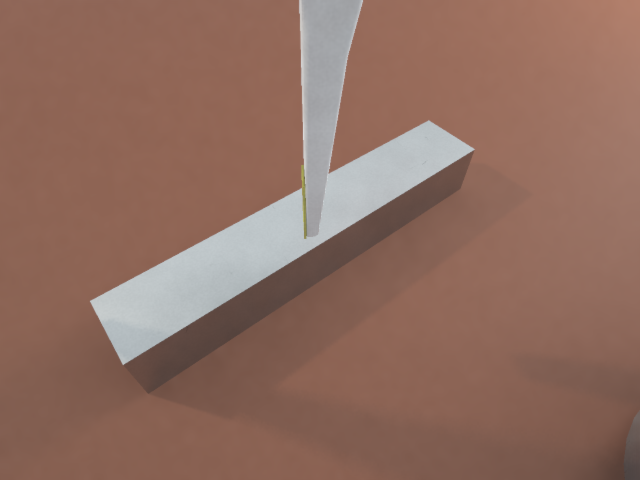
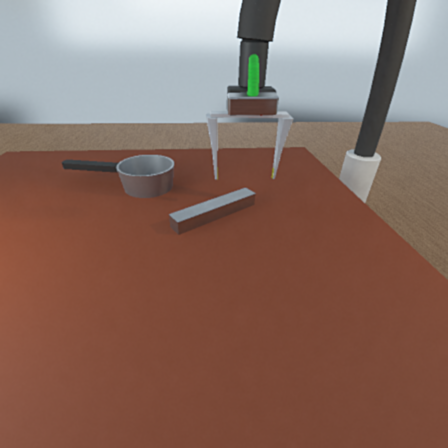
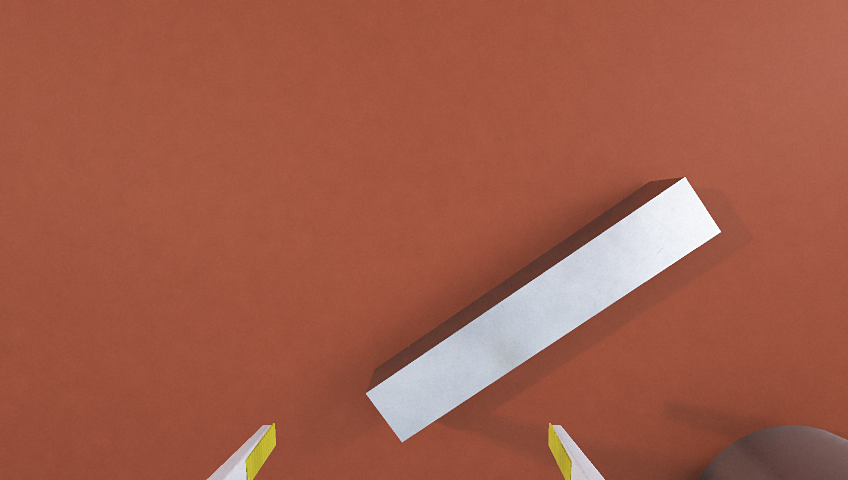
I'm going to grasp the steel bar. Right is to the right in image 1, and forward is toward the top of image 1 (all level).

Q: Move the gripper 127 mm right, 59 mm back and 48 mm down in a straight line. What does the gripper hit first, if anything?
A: The pan
